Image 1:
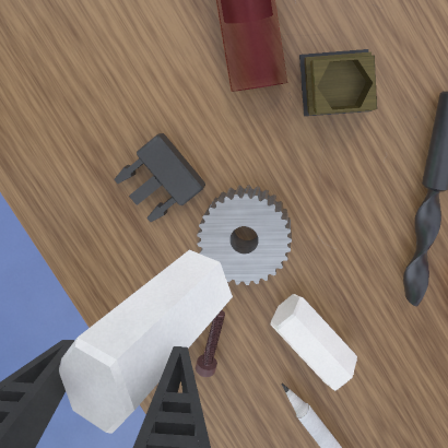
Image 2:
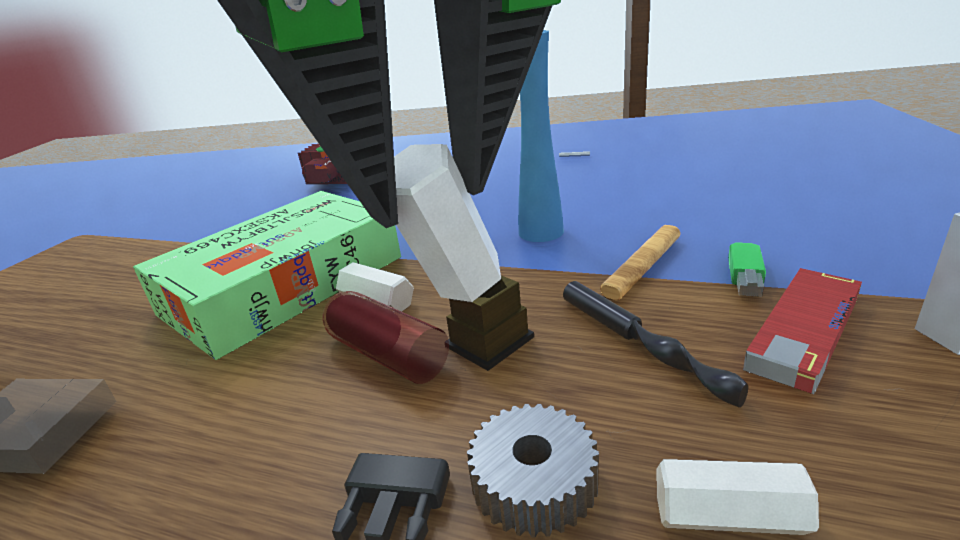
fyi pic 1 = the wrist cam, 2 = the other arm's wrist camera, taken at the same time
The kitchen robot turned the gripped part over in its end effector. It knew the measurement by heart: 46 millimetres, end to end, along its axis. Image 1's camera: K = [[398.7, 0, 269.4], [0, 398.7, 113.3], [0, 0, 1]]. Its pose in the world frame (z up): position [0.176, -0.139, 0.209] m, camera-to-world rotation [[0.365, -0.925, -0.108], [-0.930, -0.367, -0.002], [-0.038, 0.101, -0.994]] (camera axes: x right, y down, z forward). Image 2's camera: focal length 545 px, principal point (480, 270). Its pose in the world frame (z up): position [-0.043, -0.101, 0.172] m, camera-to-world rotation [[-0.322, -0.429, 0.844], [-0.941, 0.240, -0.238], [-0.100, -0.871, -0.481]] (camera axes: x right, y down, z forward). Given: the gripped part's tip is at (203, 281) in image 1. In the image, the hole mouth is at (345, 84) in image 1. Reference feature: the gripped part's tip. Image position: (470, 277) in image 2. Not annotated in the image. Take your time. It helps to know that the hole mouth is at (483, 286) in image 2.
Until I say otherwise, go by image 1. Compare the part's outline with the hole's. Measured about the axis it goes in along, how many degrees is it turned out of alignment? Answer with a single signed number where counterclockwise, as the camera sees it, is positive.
-13.7 degrees

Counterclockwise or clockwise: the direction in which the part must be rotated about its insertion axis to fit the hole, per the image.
counterclockwise

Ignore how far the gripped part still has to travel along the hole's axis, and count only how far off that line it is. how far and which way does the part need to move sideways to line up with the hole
52.4 mm right

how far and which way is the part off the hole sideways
52.4 mm left

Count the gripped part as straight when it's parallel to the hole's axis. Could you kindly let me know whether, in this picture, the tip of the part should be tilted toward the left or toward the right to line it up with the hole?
The tip should be tilted toward the left.

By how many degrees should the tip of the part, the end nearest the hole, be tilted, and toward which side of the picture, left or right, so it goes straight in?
21.5° to the left

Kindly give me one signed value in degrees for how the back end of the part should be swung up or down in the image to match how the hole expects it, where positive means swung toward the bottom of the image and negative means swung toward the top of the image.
-3.1°

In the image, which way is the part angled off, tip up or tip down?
Tip up

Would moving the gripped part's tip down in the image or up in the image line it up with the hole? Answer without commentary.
up
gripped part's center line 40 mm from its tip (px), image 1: (109, 370)
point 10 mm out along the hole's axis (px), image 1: (348, 85)
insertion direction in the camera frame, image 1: [0.04, -0.10, 0.99]
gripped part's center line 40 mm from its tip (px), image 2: (419, 182)
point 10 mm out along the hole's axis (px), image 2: (481, 268)
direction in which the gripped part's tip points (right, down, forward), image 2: [0.34, 0.65, 0.68]
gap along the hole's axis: 51.7 mm
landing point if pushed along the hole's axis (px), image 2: (486, 399)
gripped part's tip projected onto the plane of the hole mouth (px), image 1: (226, 222)
